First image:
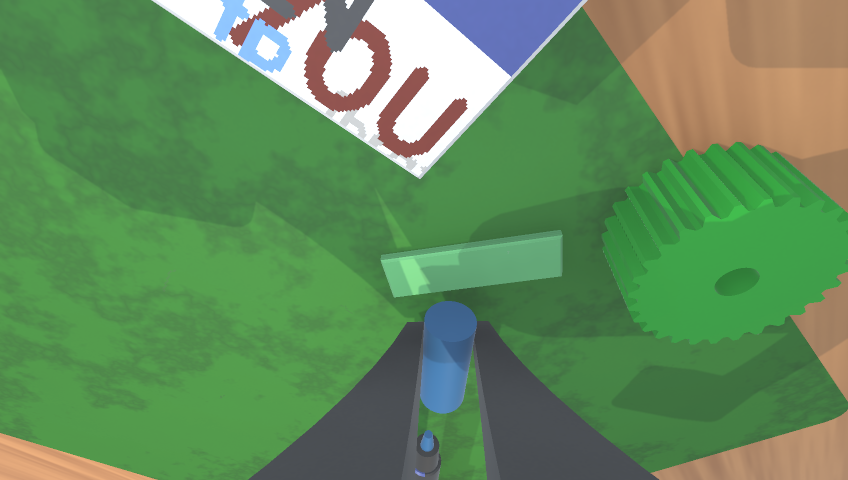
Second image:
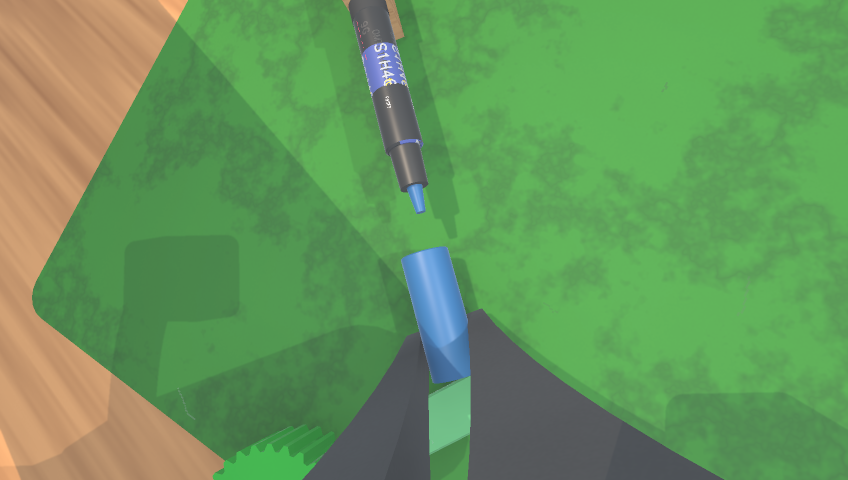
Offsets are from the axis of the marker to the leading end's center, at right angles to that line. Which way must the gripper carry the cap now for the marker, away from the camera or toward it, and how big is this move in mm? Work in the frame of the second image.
Toward the camera, 9 mm.
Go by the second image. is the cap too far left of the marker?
yes
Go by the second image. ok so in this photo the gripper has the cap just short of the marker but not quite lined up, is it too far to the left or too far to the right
too far to the left
